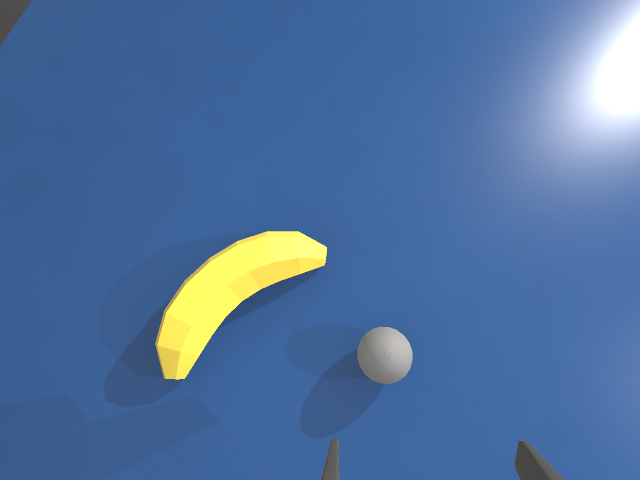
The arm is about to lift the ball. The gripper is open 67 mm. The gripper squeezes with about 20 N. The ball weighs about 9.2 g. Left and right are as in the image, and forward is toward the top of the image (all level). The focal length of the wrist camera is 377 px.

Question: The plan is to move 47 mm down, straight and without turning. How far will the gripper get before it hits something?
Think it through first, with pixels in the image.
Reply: Path of the gripper's tip: (426, 451) to (403, 431)
Height above the table: 78 mm to 30 mm
Nothing is in the way.
Answer: All the way

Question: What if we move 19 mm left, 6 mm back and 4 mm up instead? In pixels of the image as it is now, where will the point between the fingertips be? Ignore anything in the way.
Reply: (377, 471)

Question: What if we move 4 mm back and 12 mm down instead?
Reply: (420, 455)
